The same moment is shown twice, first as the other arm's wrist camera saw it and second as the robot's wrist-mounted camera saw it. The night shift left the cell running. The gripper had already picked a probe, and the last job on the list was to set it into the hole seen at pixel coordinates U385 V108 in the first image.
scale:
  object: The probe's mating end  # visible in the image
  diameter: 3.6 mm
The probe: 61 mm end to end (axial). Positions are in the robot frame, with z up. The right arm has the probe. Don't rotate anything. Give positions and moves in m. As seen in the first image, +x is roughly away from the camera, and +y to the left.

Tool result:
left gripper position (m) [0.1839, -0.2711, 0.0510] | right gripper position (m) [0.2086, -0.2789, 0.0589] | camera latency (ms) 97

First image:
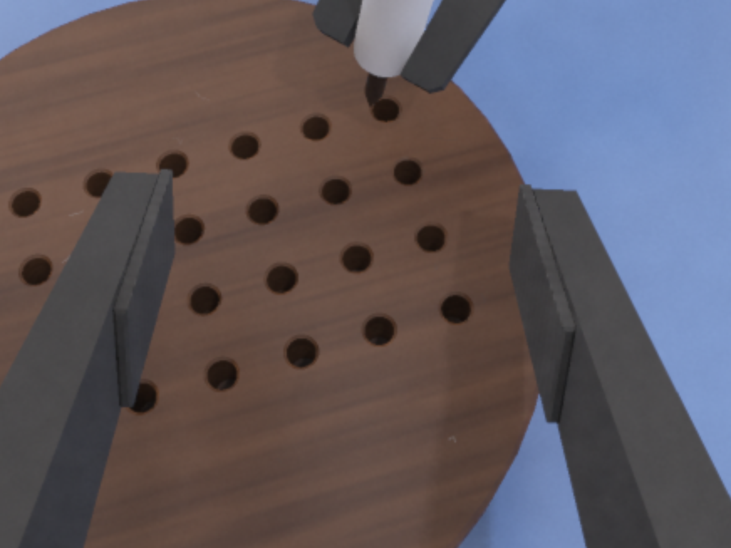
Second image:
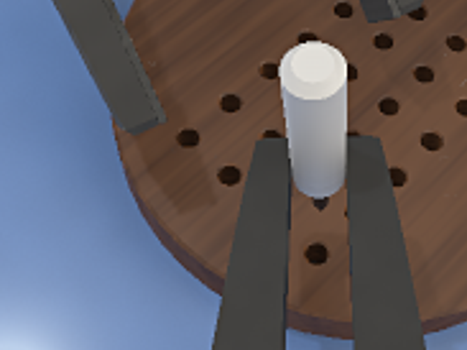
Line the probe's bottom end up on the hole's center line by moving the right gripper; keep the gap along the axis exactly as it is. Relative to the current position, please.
[0.0050, -0.0037, 0.0000]

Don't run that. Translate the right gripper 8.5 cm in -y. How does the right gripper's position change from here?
[0.0000, -0.0850, 0.0000]
